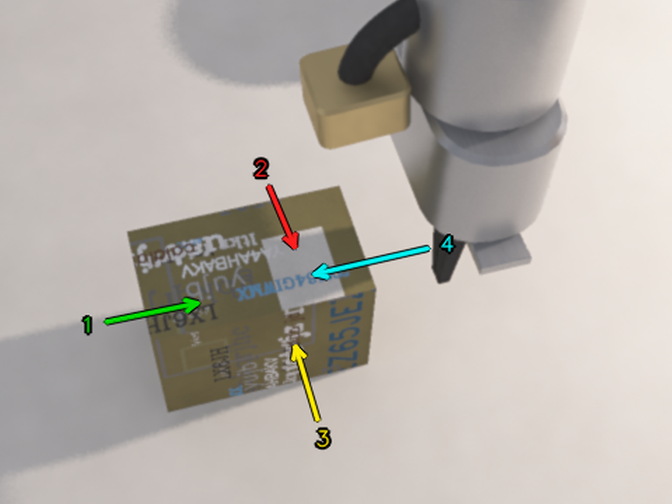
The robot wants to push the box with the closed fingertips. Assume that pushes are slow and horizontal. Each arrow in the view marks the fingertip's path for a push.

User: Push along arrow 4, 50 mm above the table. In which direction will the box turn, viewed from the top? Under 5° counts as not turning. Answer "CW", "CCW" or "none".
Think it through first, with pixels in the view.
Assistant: The push goes from (427, 248) to (315, 274).
In the view, it goes mostly left.
The center of mass is at (252, 300). Projected to the push's height, it's at (251, 288).
The push's line passes through the center of mass.
Pushing left, through the center of mass, slides it with almost no turn.
Answer: none
